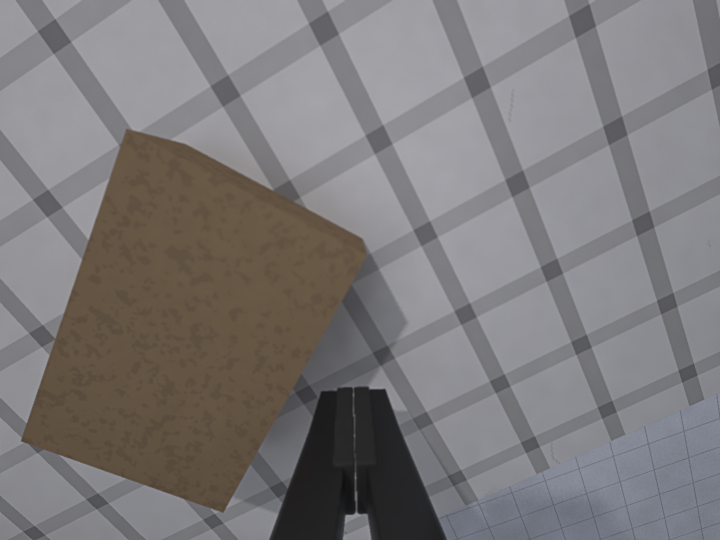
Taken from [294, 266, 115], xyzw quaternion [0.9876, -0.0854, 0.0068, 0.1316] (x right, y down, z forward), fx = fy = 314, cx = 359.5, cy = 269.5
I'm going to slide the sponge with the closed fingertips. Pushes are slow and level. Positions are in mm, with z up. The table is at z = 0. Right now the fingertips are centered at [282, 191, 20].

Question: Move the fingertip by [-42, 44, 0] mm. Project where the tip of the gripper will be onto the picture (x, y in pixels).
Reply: [199, 313]

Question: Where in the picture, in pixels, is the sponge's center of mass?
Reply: [204, 332]

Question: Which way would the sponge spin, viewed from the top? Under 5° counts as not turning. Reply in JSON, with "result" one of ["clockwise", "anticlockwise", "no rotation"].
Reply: {"result": "anticlockwise"}

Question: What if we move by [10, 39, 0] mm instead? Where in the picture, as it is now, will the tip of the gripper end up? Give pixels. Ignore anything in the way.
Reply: [365, 299]

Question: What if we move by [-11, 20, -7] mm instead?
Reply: [314, 350]
